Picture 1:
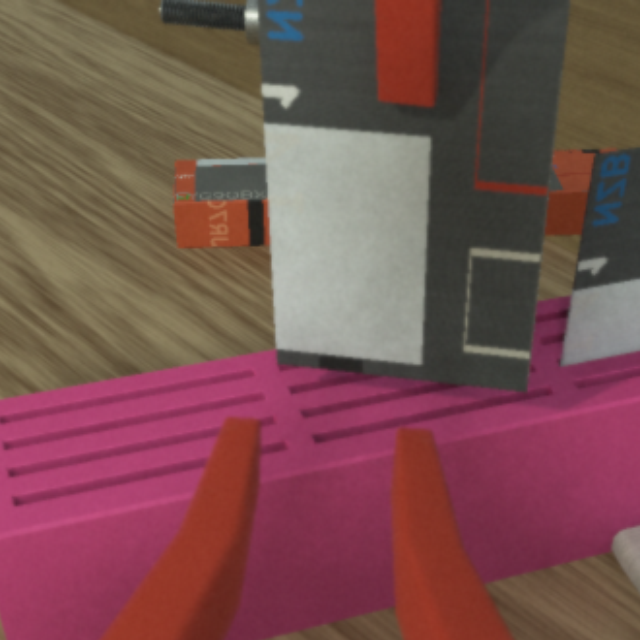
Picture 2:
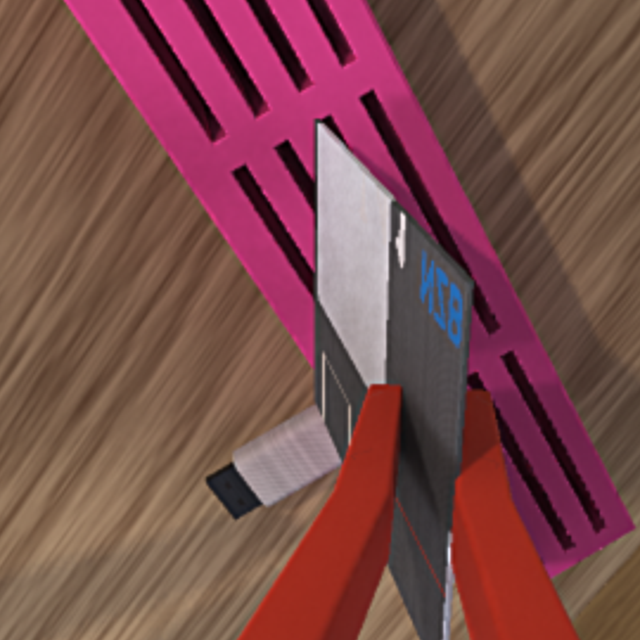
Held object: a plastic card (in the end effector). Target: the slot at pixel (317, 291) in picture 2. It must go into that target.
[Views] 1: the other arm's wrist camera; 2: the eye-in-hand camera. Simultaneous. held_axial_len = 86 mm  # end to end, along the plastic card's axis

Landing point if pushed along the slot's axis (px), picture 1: [398, 412]
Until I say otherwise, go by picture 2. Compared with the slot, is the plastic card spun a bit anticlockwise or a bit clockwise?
clockwise
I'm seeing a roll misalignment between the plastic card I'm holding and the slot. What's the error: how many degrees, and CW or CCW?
30.6° CW
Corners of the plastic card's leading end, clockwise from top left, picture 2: [313, 126], [318, 126], [318, 393], [314, 394]
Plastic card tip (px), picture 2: [316, 268]
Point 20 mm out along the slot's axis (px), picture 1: [442, 337]
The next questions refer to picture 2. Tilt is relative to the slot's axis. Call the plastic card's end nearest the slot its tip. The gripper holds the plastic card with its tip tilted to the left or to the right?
The tip is tilted to the left.
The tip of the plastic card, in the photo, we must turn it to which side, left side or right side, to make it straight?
right
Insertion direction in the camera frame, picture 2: [-0.27, -0.47, 0.84]
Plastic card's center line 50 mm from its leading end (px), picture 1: [406, 154]
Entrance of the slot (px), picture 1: [436, 413]
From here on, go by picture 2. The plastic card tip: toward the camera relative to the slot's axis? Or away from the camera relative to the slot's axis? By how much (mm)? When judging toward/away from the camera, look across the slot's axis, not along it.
Toward, 8.2 mm
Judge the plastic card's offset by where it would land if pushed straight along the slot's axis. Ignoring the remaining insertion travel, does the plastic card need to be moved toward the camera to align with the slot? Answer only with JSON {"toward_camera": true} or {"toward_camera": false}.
{"toward_camera": false}
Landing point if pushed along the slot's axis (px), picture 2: [309, 251]
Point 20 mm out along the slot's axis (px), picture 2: [333, 331]
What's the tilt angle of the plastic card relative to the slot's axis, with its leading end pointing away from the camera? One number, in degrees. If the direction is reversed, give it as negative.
0.5
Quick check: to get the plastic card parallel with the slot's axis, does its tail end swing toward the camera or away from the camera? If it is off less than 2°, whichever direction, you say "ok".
ok
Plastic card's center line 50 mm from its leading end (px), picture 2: [381, 377]
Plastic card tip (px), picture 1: [400, 377]
